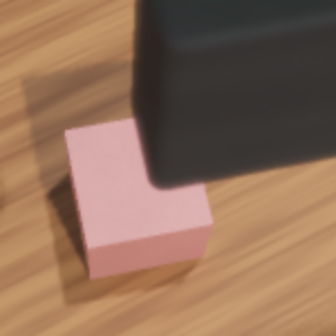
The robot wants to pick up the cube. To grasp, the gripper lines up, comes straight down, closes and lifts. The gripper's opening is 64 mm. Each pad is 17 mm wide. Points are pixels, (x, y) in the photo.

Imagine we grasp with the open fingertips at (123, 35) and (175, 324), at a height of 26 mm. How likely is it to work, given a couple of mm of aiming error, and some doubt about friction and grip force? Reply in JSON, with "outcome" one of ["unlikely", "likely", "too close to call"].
{"outcome": "too close to call"}
